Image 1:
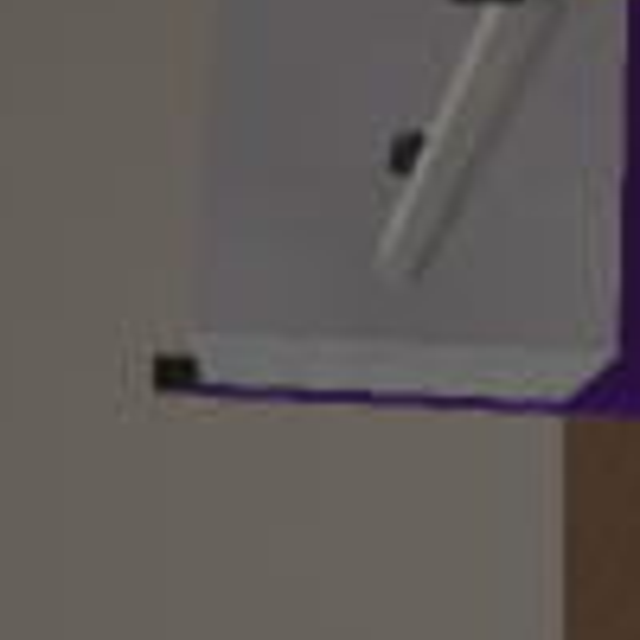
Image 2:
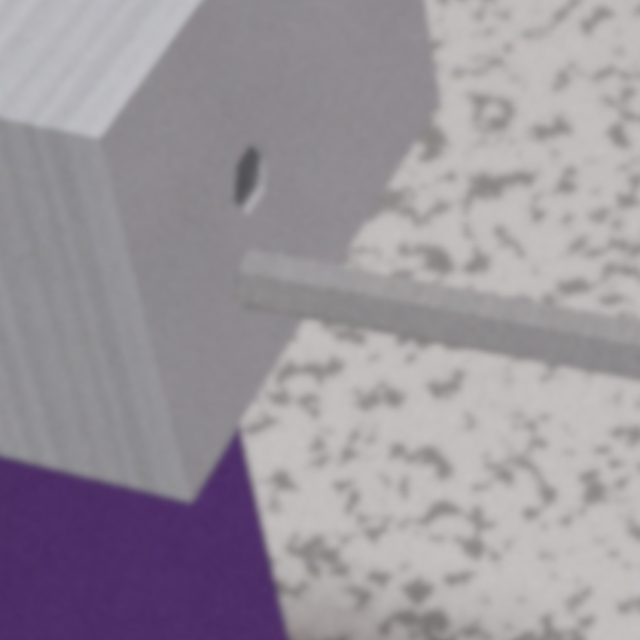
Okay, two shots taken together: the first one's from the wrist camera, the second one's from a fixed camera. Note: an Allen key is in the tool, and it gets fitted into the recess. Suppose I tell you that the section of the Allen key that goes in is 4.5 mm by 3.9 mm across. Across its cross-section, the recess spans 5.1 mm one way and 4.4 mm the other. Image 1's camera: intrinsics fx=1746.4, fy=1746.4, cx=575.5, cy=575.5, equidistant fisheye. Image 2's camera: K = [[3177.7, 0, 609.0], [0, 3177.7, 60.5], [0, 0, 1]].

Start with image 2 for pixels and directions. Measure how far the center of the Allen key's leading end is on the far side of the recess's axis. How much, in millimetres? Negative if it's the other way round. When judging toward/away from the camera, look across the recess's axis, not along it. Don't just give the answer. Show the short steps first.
Image 2: tip at (242, 277), recess at (251, 177)
Image 1: tip at (401, 263), recess at (415, 154)
Let g be the gap along the axis, d the offset away from image 2's camera, and s the offset downward in image 2
s ≈ 7.4 mm
In image 2 it looks 0.9 mm out along the axis: 0.91 g + 0.42 d - 0.01 s = 0.9
In image 1 it looks -9.1 mm out along the axis: 0.29 g + 0.79 d - 0.54 s = -9.1
Solving: g = 4.9 mm, d = -8.3 mm
Answer: -8.3
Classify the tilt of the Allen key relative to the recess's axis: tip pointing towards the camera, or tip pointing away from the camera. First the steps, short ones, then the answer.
If it were straight, the Allen key would be seen about 65° from end-on
It's seen about 73° from end-on
Its tail end leans 73 - 65 = 8° away from the camera, so its tip points towards the camera
Answer: Towards
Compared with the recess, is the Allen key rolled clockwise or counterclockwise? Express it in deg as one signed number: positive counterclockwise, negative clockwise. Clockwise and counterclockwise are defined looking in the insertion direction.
2
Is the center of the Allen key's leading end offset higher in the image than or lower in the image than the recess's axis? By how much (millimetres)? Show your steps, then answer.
Tip at (242, 277), recess at (251, 177)
Gap along the axis ≈ 4.9 mm
Pushed straight in, it lands at (182, 264)
Its miss has a component of 99.8 px down in the image
Scale that way ≈ 13.46 px/mm
Offset = 99.8 / 13.46 = 7.4 mm
Answer: Lower, 7.4 mm
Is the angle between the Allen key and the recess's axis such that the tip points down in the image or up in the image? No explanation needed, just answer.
Down
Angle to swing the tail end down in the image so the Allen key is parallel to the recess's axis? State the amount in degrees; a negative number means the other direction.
2
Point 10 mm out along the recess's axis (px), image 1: (426, 120)
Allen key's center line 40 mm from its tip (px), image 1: (501, 61)
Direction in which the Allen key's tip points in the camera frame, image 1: [-0.25, 0.15, 0.96]
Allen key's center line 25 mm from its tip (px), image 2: (574, 338)
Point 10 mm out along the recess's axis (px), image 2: (370, 201)
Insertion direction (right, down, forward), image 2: [-0.93, -0.17, 0.33]
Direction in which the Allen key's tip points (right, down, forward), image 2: [-0.97, -0.16, 0.20]
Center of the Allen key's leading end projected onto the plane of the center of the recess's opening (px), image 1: (397, 275)
